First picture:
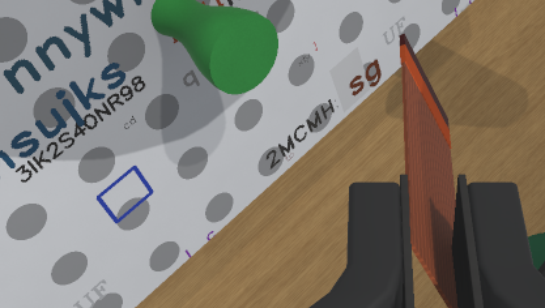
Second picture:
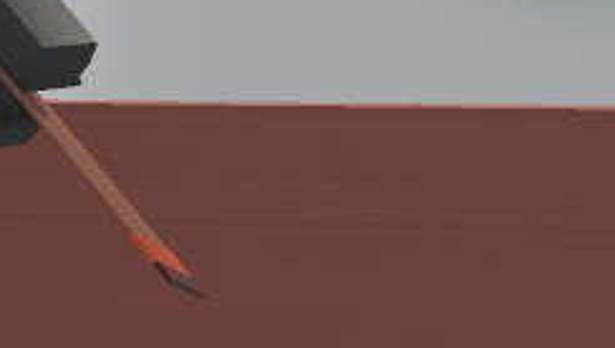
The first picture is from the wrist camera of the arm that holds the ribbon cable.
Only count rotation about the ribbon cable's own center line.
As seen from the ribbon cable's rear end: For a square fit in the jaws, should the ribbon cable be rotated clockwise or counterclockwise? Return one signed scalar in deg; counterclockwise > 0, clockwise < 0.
-26
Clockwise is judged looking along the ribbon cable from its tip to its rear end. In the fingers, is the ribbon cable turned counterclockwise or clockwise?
Clockwise
